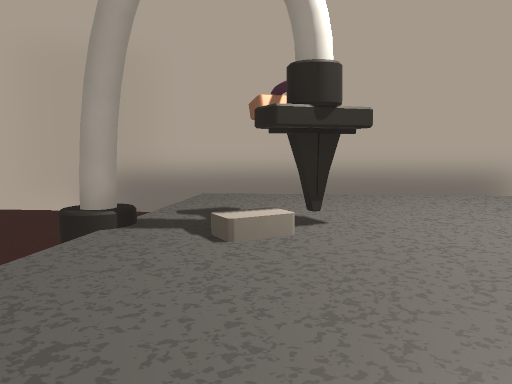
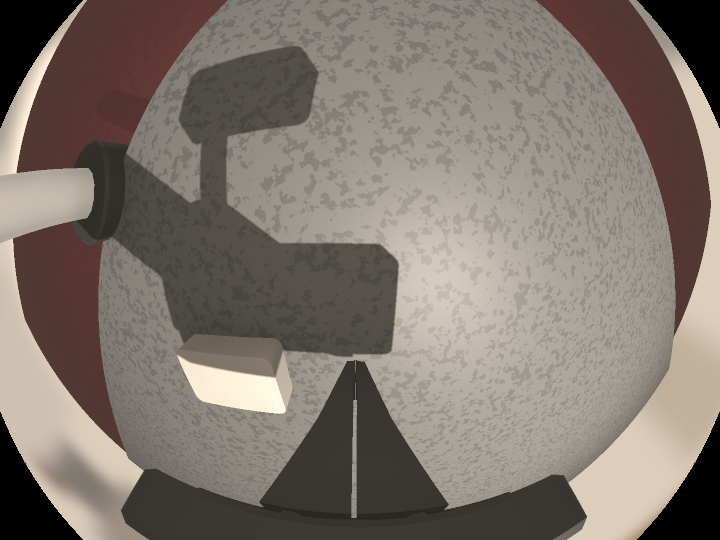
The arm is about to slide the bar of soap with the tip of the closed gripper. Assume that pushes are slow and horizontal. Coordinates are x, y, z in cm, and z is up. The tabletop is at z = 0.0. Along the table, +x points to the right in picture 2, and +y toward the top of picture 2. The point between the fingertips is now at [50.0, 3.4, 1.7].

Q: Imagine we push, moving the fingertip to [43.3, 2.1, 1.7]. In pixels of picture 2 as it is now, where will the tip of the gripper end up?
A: [256, 378]

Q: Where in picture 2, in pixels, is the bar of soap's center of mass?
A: [233, 373]

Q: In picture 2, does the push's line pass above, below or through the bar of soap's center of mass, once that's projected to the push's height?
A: Through it

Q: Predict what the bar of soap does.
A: It slides along with almost no turn.

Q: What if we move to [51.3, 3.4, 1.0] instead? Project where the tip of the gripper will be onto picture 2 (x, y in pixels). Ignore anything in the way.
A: [377, 362]

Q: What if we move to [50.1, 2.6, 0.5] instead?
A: [357, 367]

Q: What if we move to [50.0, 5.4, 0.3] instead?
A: [355, 330]
